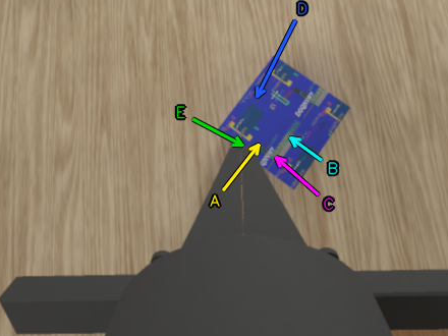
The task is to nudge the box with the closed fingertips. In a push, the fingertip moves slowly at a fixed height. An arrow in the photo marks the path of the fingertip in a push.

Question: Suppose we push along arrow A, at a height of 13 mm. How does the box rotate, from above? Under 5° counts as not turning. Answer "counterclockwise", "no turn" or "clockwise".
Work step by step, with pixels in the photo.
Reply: The push goes from (223, 189) to (258, 145).
In the photo, it goes mostly up.
The center of mass is at (277, 123). Projected to the push's height, it's at (274, 126).
The push's line passes through the center of mass.
Pushing up, through the center of mass, slides it with almost no turn.
Answer: no turn
